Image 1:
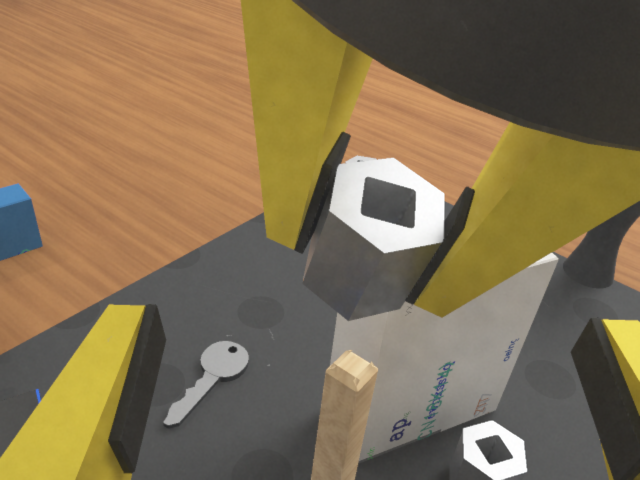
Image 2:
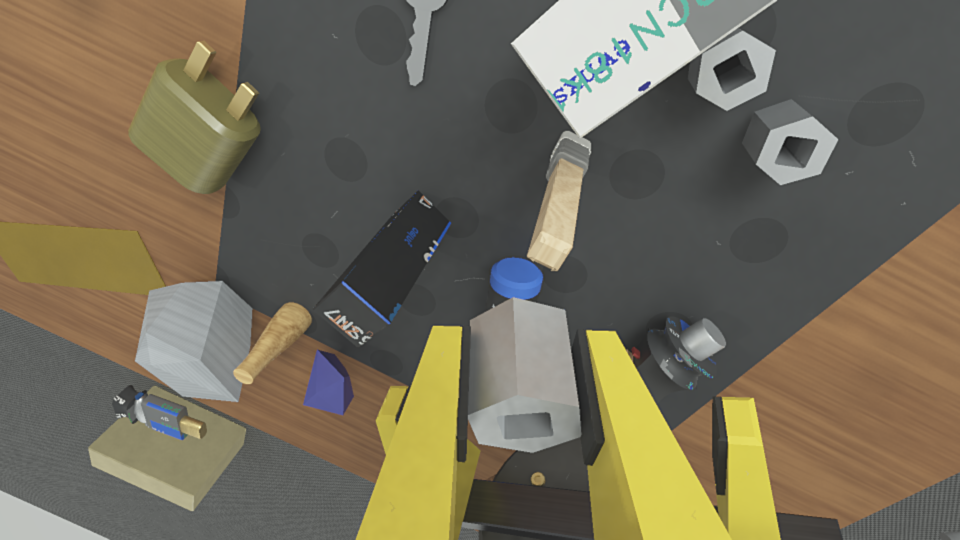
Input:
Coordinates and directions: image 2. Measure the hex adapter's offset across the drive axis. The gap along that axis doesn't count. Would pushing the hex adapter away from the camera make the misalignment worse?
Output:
Yes
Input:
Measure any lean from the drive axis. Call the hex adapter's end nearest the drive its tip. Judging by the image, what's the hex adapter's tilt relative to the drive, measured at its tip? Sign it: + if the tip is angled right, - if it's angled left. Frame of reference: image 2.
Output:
-13.5°
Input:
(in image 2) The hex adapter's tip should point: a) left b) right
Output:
b
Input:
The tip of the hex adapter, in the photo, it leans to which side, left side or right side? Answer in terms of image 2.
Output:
left
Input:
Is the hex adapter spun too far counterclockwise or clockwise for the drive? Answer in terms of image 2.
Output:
Counterclockwise
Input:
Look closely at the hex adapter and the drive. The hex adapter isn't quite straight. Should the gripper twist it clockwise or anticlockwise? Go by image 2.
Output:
clockwise
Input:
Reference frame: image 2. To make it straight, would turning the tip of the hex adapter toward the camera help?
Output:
No
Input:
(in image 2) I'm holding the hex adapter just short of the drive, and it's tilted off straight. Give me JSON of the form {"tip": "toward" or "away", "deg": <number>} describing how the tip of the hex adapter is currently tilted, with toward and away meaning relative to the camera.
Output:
{"tip": "toward", "deg": 10.4}
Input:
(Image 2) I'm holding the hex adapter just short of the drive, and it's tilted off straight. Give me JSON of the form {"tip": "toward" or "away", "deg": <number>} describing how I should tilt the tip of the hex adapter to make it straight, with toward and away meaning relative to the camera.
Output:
{"tip": "away", "deg": 10.4}
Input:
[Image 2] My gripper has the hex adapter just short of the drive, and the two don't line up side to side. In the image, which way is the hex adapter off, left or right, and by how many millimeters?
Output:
Left, 2.5 mm
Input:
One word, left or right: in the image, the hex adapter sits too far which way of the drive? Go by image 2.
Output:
left
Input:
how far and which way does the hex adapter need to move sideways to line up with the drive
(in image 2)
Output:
2.5 mm right
